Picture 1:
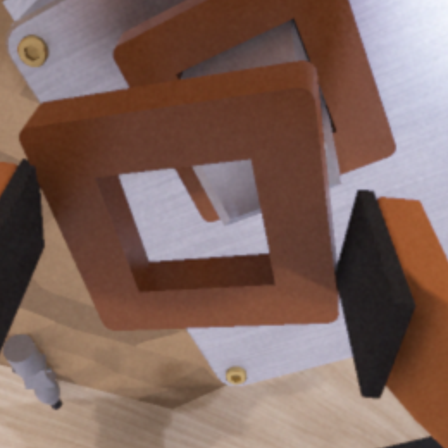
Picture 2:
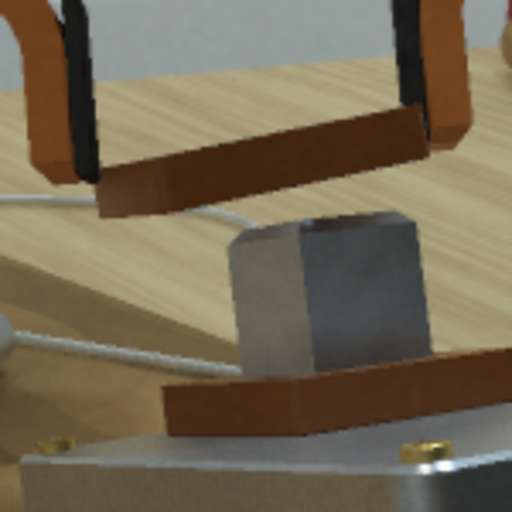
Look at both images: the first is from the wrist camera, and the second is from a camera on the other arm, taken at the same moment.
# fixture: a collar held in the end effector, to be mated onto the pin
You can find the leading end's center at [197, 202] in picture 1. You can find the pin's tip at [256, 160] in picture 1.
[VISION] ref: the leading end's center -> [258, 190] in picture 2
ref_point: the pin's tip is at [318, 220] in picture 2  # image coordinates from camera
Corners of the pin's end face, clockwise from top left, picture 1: [185, 136], [287, 92], [325, 184], [230, 219]
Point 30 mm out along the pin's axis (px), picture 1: [254, 287]
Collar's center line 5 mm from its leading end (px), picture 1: [191, 223]
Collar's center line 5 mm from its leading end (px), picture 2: [251, 155]
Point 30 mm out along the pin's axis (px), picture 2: [293, 12]
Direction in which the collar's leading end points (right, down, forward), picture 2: [0.20, 0.98, 0.05]
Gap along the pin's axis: 0.005 m
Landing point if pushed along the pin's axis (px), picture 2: [262, 225]
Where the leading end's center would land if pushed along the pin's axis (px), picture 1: [199, 185]

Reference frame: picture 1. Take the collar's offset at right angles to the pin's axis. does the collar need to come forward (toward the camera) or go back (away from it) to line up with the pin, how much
forward, 5 mm

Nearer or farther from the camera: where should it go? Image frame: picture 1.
nearer

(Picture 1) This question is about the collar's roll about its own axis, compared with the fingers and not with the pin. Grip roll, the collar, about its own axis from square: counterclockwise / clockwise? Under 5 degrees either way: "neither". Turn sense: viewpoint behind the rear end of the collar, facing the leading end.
Counterclockwise

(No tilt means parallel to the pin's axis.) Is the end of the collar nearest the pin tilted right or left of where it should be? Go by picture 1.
right

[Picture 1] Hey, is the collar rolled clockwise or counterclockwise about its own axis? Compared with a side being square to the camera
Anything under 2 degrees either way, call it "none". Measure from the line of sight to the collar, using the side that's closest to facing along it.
Counterclockwise

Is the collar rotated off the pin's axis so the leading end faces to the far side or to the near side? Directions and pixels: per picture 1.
Near side

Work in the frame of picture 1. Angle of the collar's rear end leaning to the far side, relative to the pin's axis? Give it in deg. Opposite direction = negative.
+4.9

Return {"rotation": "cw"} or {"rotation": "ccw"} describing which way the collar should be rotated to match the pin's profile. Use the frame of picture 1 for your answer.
{"rotation": "ccw"}

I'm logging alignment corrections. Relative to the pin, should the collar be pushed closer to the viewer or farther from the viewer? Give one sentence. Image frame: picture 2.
It should be pushed farther from the viewer.

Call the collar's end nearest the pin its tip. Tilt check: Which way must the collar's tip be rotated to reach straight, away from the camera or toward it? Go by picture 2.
The tip must be rotated 5.1° toward the camera.

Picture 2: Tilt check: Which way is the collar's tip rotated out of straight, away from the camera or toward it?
The tip is rotated 5.1° away from the camera.
